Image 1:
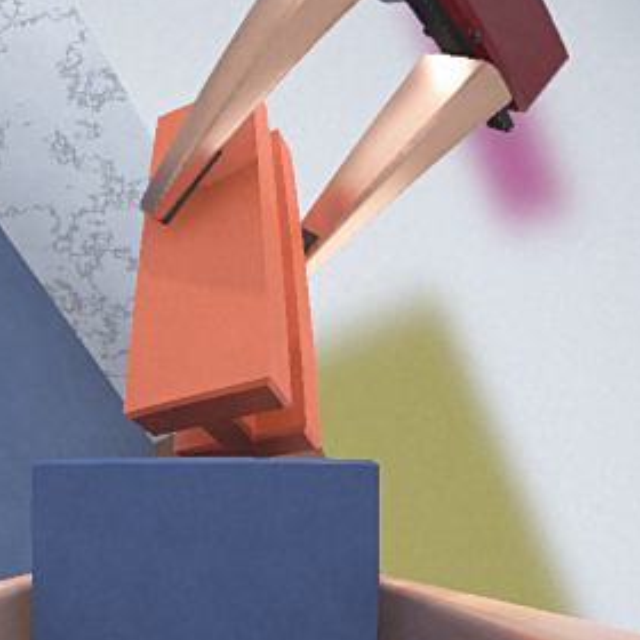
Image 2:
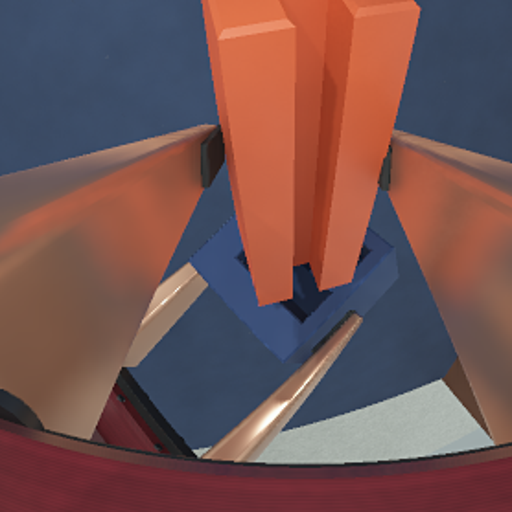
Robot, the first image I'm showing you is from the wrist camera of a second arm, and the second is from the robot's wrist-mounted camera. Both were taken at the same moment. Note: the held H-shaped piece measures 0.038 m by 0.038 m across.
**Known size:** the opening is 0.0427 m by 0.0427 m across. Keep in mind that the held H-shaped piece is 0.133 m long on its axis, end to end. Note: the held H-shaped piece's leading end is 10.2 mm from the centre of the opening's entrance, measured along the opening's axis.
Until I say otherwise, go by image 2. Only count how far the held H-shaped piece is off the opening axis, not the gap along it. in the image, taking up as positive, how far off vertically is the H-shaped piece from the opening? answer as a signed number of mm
-2.6 mm
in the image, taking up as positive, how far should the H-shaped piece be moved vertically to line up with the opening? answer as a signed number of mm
+2.6 mm
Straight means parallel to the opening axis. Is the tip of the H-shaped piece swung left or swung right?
It's swung left.
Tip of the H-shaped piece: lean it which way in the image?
Right
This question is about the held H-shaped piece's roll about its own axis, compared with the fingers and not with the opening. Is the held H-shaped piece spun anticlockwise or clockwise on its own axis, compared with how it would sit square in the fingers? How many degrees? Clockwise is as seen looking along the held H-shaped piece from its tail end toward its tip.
17 deg anticlockwise
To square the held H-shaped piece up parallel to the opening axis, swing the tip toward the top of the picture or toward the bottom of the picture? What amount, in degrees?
12 deg up
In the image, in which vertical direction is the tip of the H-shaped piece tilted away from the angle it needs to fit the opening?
Down
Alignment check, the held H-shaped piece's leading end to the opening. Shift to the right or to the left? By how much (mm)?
1.3 mm right
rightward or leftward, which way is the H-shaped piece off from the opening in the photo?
leftward
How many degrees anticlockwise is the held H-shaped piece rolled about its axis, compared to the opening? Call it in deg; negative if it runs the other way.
-27
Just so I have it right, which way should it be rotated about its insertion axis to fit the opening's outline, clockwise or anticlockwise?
Anticlockwise
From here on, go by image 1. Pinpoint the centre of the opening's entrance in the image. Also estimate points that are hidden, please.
x=224, y=475
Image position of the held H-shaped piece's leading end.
x=228, y=433
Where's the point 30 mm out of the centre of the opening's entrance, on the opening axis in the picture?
x=223, y=361
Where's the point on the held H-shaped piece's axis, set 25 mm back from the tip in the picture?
x=228, y=352
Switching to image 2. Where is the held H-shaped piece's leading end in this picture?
x=292, y=255
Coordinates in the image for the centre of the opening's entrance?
x=301, y=254
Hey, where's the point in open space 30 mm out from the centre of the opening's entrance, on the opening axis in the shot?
x=284, y=237
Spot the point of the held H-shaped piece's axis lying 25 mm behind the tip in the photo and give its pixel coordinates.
x=293, y=227
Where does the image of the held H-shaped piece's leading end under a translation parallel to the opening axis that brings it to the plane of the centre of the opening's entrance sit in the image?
x=298, y=260
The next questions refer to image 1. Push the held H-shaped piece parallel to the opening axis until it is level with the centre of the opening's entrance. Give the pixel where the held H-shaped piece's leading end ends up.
x=228, y=474
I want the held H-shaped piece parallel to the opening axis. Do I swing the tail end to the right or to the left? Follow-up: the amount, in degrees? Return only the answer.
0 deg
